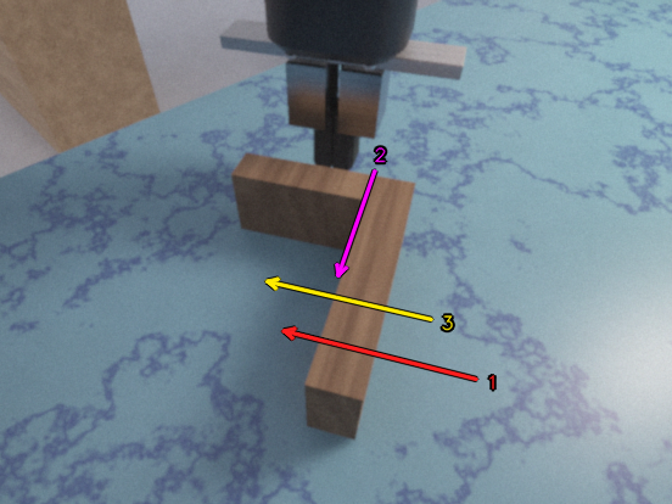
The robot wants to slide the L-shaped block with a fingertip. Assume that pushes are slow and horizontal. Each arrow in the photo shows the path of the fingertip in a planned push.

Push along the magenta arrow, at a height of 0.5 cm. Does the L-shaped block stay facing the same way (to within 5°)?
Yes
